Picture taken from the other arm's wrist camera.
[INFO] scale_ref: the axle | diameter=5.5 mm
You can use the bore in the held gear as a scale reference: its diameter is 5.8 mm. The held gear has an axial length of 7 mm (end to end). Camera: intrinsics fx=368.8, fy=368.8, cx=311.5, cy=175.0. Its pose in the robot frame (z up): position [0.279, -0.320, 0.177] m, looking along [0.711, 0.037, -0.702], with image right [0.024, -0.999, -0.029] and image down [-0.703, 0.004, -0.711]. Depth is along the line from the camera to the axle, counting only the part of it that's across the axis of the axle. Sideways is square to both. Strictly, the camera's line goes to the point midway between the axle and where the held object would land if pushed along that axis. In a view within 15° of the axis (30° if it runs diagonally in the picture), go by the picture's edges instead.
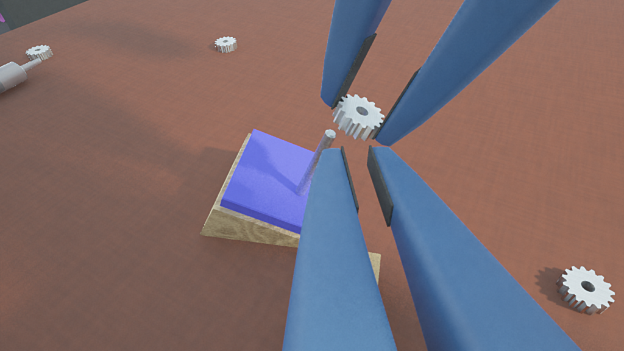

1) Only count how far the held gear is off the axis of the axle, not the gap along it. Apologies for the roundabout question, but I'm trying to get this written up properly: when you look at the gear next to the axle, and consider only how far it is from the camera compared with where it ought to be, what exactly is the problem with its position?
It's too close to the camera
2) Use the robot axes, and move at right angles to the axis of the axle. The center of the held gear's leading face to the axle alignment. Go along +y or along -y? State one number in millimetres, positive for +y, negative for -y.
6
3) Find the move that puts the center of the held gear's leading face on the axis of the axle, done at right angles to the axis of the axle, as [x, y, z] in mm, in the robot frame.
[3.4, 5.9, 2.5]
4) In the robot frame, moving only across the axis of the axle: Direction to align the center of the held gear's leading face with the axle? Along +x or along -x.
+x
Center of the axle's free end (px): [331, 132]
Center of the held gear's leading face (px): [354, 123]
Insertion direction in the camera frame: [-0.33, 0.63, 0.71]
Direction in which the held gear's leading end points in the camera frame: [-0.34, 0.62, 0.71]
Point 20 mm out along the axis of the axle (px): [349, 99]
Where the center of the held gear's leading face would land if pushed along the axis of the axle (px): [344, 141]
